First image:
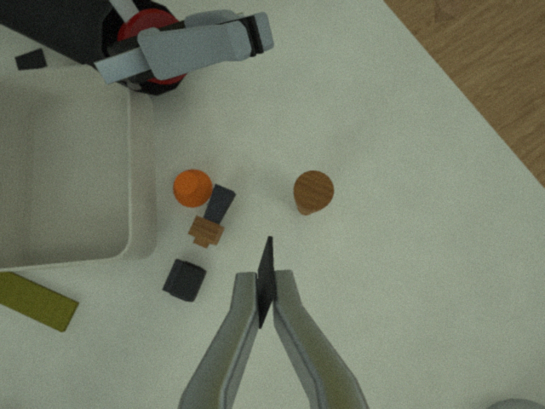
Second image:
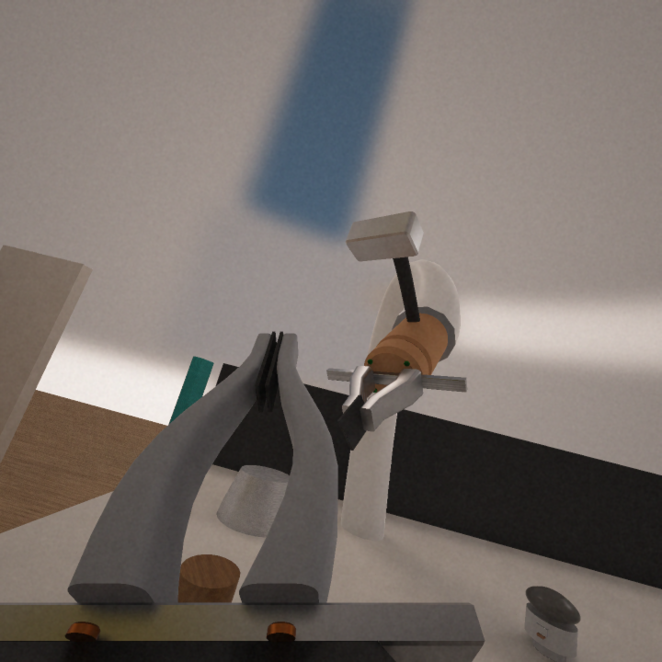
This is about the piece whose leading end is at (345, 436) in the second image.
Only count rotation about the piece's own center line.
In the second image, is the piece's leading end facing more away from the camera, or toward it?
Toward
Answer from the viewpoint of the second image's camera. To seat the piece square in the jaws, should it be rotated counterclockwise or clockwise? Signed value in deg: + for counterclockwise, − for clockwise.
-13.3
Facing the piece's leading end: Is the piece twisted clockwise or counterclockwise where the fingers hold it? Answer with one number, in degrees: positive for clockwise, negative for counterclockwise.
-13.3
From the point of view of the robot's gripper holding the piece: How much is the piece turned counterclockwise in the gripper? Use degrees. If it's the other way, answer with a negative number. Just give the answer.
-13.3
